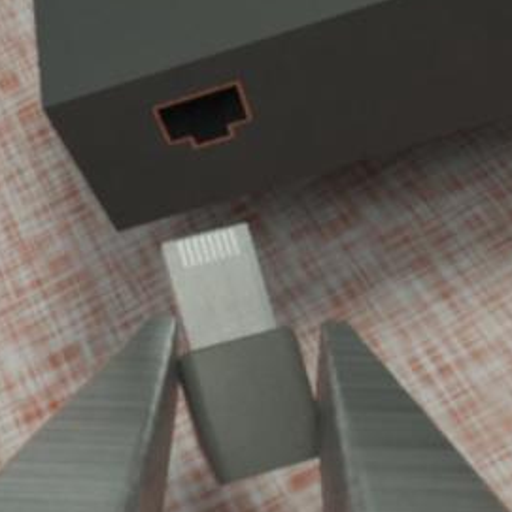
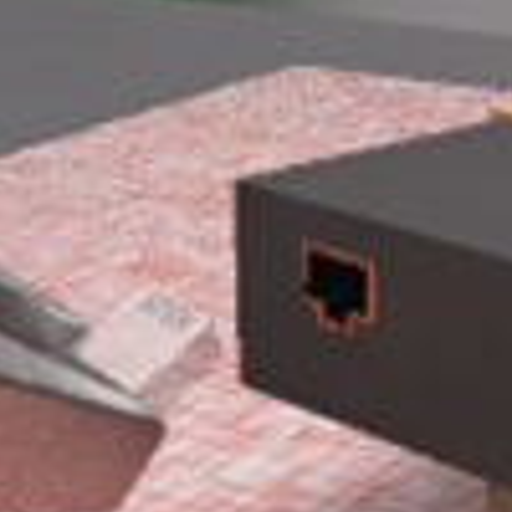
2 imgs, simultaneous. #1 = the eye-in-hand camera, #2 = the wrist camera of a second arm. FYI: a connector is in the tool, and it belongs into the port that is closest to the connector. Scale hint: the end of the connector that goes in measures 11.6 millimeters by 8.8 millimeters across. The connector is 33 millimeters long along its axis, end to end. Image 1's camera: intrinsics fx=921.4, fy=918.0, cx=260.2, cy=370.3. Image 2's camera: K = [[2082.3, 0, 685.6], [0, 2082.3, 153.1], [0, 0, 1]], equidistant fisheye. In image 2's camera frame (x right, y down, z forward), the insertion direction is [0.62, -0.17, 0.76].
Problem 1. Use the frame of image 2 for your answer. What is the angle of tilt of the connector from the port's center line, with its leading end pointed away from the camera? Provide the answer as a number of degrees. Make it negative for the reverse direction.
-10

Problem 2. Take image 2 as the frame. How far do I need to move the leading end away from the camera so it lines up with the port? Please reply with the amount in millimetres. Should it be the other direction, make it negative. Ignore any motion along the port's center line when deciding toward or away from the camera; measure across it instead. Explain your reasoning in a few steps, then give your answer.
Image 2: leading end at (186, 318), port at (336, 282)
Image 1: leading end at (202, 238), port at (203, 113)
Let g be the gap along the axis, d the offset away from image 2's camera, and s the offset downward in image 2
s ≈ -0.8 mm
In image 2 it looks 19.1 mm out along the axis: 0.77 g + 0.64 d = 19.1
In image 1 it looks -3.5 mm across the axis (right is positive): -0.86 d + 0.5 s = -3.5
Solving: g = 21.8 mm, d = 3.6 mm
Answer: -3.6

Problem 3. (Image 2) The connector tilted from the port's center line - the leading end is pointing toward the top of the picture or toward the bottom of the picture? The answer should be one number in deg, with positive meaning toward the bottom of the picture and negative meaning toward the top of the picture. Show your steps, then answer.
Leading end at (186, 318)
10 mm back along its center line: (130, 369)
If it were straight, that would be at (121, 336)
The difference has a component of 33.8 px toward the bottom of the picture
At about 8.33 px/mm, that's 33.8 / 8.33 = 4.1 mm
Its tail end leans asin(4.1 / 10) = 24° that way, so its leading end points toward the top of the picture
Answer: -24

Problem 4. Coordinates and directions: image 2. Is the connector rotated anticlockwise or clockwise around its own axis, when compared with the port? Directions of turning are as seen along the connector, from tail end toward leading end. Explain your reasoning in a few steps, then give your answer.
Across its leading end, its midline runs from (153, 299) to (219, 337)
Matched to the port, that would run from (157, 308) to (216, 329)
So it's rolled about 15° clockwise
Answer: clockwise
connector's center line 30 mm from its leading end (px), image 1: (263, 452)
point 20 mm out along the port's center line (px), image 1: (224, 218)
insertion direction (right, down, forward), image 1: [-0.18, -0.85, 0.50]
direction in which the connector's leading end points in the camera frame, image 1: [-0.28, -0.96, 0.08]
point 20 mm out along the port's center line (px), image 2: (215, 316)
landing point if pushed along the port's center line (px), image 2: (317, 281)
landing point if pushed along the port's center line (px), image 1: (180, 124)
